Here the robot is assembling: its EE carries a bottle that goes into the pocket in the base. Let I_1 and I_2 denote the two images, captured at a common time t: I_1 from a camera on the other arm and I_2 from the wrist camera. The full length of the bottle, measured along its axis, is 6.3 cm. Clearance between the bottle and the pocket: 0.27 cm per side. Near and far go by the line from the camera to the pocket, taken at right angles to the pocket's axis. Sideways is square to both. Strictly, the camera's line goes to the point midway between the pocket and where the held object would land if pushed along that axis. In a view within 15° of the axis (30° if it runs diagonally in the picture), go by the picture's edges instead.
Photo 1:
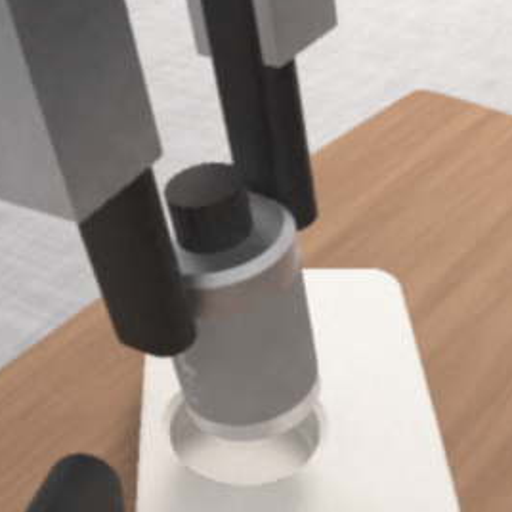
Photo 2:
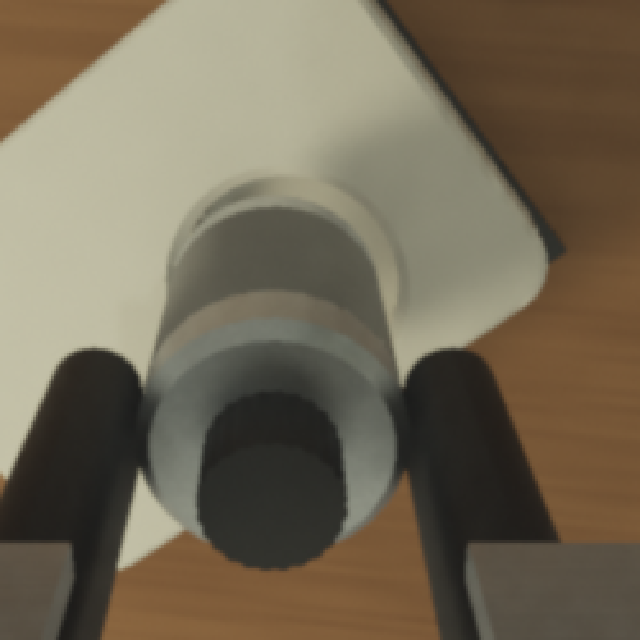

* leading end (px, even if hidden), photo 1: (254, 395)
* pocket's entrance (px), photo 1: (244, 422)
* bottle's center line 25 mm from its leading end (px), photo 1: (236, 320)
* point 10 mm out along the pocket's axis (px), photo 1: (244, 394)
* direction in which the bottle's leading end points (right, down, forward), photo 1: [0.10, 0.67, 0.73]
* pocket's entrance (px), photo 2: (285, 288)
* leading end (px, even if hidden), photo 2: (275, 289)
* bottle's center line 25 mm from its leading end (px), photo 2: (273, 357)
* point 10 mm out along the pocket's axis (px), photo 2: (277, 304)
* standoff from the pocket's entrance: 11 mm
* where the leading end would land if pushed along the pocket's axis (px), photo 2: (284, 272)
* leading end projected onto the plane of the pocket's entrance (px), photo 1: (254, 426)

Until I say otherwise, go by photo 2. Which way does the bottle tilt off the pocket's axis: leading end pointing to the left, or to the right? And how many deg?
left, 10°

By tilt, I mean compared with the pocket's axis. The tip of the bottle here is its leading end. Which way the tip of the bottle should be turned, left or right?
It should be turned to the right.

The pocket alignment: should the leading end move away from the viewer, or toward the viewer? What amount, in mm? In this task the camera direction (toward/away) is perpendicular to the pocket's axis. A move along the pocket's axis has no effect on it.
away, 2 mm

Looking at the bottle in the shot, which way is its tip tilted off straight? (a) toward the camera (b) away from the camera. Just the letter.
a

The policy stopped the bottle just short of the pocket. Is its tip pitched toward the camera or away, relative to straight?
Its tip is pitched toward the camera.

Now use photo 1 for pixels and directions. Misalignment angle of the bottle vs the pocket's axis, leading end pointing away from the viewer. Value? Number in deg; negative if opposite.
3

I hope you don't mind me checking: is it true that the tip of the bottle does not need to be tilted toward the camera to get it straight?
No

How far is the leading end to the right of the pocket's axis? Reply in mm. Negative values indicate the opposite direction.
2
